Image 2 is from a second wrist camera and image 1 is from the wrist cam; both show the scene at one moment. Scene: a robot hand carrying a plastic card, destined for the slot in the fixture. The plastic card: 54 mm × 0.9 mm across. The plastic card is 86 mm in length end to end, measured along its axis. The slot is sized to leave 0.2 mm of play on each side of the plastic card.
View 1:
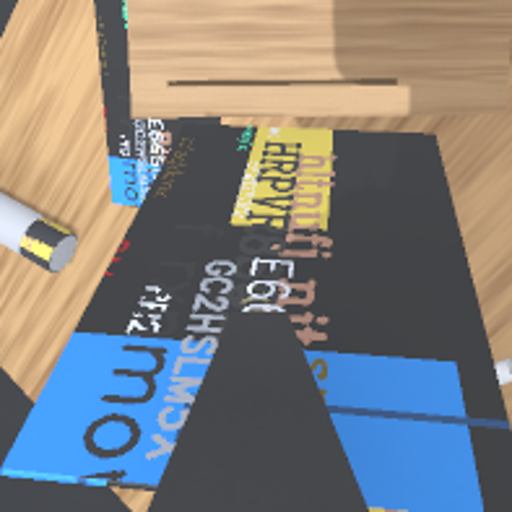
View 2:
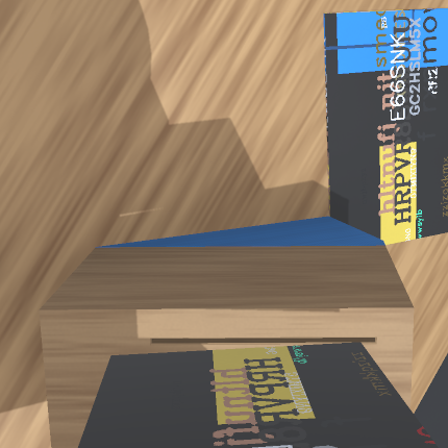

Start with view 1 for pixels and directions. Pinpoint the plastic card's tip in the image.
(307, 129)
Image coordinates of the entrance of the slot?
(282, 83)
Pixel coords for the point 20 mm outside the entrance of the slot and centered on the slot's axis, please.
(285, 108)
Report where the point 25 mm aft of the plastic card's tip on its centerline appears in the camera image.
(298, 189)
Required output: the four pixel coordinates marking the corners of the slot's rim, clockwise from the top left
(172, 81), (391, 79), (391, 84), (173, 86)
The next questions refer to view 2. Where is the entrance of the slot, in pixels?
(263, 341)
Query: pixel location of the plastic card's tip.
(238, 350)
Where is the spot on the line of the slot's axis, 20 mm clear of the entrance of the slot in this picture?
(260, 380)
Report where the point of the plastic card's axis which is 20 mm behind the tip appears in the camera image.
(244, 384)
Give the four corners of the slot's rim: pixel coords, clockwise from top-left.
(155, 339), (370, 338), (370, 342), (156, 343)
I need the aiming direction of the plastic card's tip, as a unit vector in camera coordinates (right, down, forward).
[-0.12, -0.11, 0.99]
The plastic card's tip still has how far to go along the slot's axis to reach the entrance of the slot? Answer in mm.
17.4 mm
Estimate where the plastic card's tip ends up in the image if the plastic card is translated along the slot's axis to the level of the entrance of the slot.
(243, 318)
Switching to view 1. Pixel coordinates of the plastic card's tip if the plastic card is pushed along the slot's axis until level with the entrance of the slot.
(302, 106)
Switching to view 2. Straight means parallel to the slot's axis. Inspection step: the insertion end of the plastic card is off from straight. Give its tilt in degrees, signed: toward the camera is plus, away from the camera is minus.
-7°
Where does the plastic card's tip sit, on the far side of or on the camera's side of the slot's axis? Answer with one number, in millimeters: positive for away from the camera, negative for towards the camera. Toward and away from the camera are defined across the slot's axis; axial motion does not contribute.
-5.1
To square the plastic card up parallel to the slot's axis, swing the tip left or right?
Right
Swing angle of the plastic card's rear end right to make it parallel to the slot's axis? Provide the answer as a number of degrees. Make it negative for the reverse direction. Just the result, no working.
-6
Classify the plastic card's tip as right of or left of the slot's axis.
Left
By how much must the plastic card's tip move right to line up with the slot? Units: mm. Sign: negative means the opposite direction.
+5.4
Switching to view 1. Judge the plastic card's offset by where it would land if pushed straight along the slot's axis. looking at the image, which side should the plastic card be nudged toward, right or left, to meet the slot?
left
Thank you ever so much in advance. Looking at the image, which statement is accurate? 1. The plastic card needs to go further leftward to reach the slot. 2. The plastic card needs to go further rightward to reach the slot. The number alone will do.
1
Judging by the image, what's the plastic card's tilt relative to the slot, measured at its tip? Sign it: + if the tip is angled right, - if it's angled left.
8°
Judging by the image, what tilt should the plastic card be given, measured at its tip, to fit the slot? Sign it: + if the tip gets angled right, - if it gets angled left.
-8°
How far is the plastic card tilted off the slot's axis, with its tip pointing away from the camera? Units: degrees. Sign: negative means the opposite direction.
-5
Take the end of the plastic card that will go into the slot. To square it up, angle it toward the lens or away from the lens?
Away from the lens
